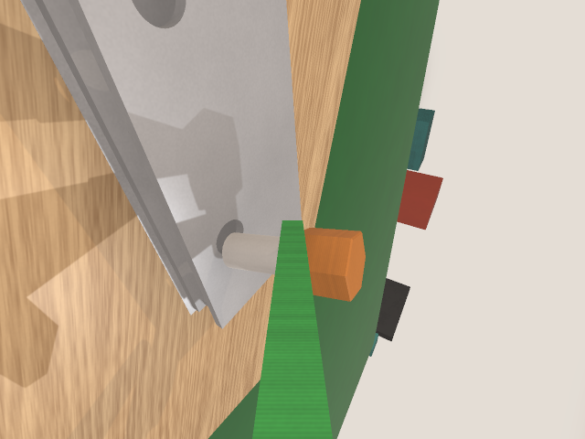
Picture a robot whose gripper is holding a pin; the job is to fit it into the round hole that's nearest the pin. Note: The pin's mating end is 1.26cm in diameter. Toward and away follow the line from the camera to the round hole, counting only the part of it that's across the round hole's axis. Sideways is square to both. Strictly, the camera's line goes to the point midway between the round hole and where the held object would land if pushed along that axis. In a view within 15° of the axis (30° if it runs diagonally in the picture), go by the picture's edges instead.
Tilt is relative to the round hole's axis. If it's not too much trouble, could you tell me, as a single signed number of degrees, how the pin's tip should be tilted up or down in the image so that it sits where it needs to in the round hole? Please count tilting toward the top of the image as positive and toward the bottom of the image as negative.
+17°

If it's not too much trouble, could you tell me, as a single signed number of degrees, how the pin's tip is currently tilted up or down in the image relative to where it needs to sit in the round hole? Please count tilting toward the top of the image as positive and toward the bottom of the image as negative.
-17°

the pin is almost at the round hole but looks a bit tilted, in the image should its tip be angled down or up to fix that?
its tip should be angled up.

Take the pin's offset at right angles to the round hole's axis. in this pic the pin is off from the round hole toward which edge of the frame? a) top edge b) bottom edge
b

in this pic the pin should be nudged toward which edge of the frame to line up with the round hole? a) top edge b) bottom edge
a

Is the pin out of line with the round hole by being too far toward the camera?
No

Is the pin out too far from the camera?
Yes

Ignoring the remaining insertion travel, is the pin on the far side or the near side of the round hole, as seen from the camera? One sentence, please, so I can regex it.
It is on the far side.
